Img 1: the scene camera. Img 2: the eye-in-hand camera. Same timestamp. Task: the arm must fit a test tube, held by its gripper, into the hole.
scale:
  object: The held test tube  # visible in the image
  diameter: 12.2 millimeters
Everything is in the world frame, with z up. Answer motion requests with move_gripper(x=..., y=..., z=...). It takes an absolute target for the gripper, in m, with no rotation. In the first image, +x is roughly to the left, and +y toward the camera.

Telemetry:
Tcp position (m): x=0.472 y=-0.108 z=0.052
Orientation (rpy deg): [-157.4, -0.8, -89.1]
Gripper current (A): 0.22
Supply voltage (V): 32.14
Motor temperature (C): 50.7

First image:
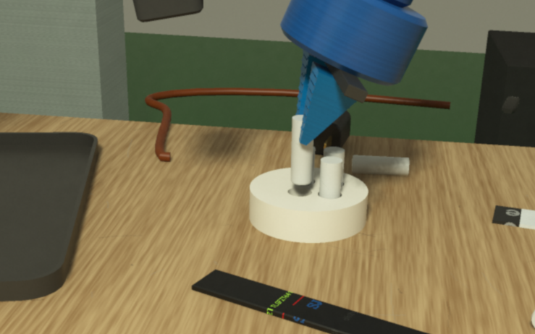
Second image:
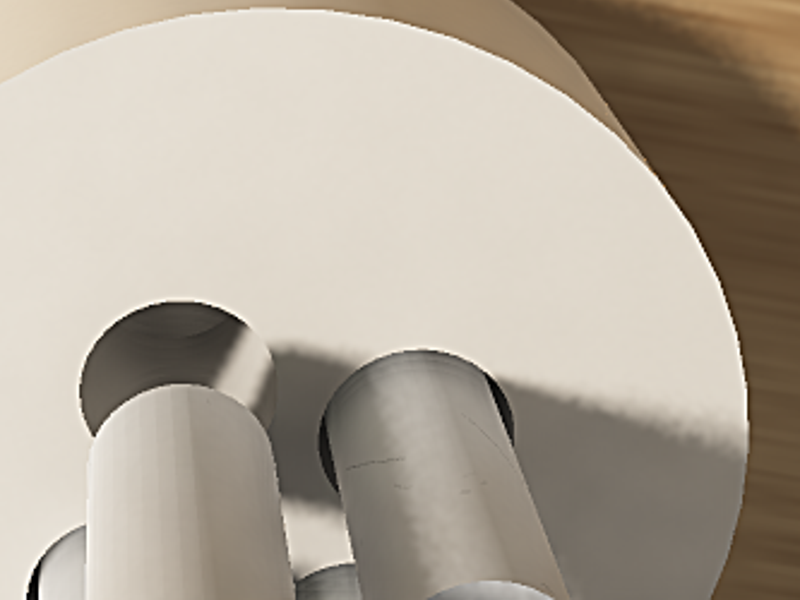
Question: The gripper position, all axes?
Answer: x=0.472 y=-0.108 z=0.052
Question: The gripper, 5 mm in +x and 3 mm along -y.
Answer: move_gripper(x=0.477, y=-0.111, z=0.052)
